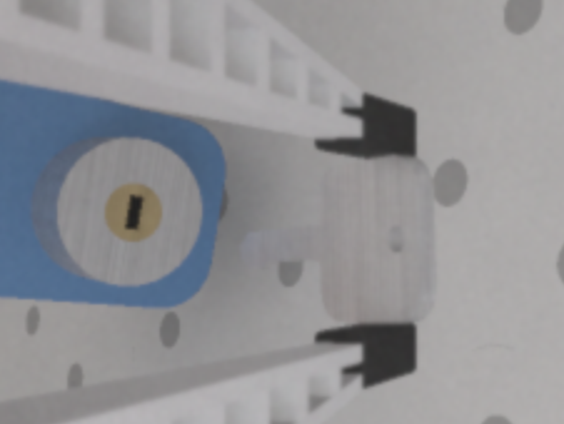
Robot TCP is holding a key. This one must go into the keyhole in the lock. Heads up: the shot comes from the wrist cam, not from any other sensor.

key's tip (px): [246, 251]
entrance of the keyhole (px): [134, 212]
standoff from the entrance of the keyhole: 43 mm
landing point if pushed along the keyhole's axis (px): [129, 232]
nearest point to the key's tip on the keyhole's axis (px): [251, 228]
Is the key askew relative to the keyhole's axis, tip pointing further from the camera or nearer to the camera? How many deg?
5 degrees further
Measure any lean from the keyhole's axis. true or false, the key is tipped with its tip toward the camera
false
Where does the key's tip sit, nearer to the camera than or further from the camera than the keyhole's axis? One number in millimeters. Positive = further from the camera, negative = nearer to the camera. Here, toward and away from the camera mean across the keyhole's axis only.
0
